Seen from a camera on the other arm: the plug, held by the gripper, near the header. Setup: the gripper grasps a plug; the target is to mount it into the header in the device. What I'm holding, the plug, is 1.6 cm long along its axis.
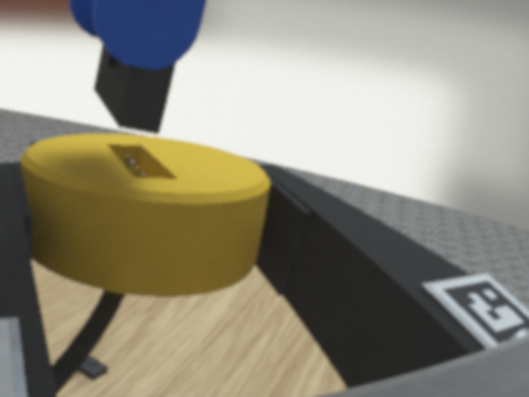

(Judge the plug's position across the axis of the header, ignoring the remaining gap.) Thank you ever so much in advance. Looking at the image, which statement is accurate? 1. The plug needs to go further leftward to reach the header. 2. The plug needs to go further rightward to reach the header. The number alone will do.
2
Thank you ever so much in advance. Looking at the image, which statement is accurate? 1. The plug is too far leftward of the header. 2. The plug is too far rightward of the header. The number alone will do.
1
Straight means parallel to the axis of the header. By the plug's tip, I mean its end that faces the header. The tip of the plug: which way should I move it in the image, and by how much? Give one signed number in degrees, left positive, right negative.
-9°
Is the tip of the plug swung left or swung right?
It's swung left.
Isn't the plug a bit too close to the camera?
Yes
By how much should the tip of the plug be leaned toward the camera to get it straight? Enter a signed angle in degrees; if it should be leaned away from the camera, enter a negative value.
5°
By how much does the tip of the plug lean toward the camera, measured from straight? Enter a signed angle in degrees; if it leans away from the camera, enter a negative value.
-5°
